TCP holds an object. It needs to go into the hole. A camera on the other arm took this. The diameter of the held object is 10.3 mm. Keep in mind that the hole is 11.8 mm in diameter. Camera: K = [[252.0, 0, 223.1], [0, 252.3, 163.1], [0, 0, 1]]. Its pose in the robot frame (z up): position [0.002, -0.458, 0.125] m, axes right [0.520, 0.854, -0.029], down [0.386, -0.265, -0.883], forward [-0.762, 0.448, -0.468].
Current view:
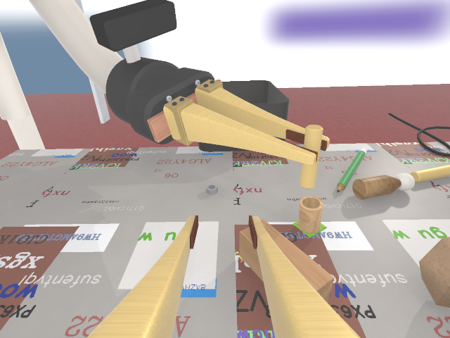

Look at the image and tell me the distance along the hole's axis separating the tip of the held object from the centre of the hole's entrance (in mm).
11 mm
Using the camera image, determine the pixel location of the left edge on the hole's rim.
(302, 201)
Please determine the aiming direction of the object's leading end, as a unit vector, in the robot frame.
[0.02, 0.01, -1.00]
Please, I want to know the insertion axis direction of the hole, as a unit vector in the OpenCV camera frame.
[0.10, 0.86, 0.51]
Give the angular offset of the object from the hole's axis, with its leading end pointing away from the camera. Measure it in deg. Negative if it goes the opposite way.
-4
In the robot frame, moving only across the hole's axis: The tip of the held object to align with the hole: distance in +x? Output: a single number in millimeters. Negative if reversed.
6
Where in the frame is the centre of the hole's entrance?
(311, 202)
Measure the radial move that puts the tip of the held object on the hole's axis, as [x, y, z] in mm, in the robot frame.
[5.7, -1.1, -0.1]
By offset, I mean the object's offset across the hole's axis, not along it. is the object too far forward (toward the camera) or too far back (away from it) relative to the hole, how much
too far back, 4 mm
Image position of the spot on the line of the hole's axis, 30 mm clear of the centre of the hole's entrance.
(314, 166)
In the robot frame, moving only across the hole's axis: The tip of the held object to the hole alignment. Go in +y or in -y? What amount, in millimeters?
-y, 1 mm
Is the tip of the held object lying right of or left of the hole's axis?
left
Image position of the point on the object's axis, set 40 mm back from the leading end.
(313, 131)
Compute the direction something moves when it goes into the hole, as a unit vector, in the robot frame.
[0.00, 0.09, -1.00]
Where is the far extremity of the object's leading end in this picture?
(307, 182)
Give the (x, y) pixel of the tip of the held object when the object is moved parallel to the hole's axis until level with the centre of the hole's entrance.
(306, 198)
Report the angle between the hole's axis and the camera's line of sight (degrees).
51°
